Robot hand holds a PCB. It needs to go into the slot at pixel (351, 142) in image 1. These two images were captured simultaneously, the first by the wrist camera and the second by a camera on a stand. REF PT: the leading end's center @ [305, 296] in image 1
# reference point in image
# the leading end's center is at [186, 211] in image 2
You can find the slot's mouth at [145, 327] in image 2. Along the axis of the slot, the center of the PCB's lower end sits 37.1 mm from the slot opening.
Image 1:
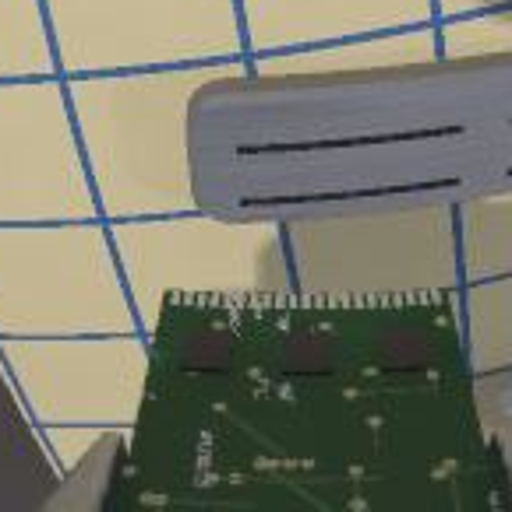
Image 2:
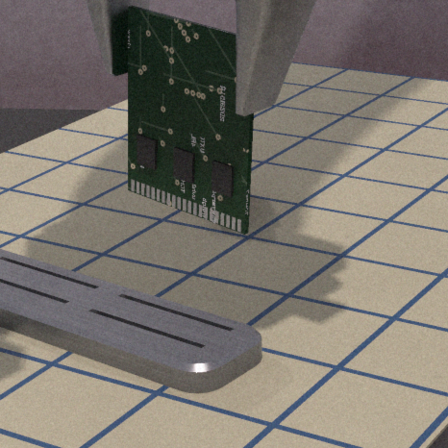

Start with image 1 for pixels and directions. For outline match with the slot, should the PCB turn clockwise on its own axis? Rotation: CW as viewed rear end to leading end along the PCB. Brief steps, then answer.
Across its leading end, its midline runs from [166, 291] to [444, 290]
Matched to the slot, that would run from [167, 295] to [444, 287]
So it's rolled about 2° clockwise
Answer: no
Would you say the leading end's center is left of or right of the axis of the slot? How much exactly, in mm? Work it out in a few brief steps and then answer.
Leading end at [305, 296], slot at [351, 142]
Gap along the axis ≈ 37.1 mm
Pushed straight in, it lands at [288, 174]
Its miss has a component of 68.6 px left
Scale that way ≈ 5.18 px/mm
Offset = 68.6 / 5.18 = 13.2 mm
Answer: left, 13.2 mm
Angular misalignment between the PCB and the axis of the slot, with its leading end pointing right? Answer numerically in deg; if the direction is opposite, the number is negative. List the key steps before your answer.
Leading end at [305, 296]
30 mm back along its center line: [307, 436]
If it were straight, that would be at [327, 435]
The difference has a component of 19.4 px left
At about 7.87 px/mm, that's 19.4 / 7.87 = 2.5 mm
Its rear end leans asin(2.5 / 30) = 5° that way, so its leading end points right
Answer: 5
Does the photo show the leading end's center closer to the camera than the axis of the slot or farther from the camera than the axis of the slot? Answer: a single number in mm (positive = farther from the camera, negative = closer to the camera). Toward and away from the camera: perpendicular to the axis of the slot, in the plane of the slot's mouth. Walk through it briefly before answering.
Image 1: leading end at [305, 296], slot at [351, 142]
Image 2: leading end at [186, 211], slot at [145, 327]
Let g be the gap along the axis, d the offset away from image 1's camera, and s the offset to the right in image 1
s ≈ -13.3 mm
In image 1 it looks 23.7 mm out along the axis: 0.55 g + 0.83 d + 0.06 s = 23.7
In image 2 it looks 31.9 mm out along the axis: 0.9 g + 0.35 d + 0.25 s = 31.9
Solving: g = 37.3 mm, d = 4.8 mm
Answer: 4.8
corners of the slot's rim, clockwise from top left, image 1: [235, 146], [463, 124], [463, 132], [236, 154]
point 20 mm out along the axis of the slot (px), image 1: [368, 199]
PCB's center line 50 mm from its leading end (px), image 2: [189, 37]
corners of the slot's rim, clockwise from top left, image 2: [88, 310], [92, 308], [205, 345], [201, 348]
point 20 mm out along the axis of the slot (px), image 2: [141, 265]
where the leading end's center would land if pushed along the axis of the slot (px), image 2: [191, 330]
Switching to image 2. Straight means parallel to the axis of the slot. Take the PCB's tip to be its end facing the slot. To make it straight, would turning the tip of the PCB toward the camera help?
Yes
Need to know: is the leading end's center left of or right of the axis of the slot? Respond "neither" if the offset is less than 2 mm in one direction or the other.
right
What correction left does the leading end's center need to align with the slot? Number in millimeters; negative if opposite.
13.7
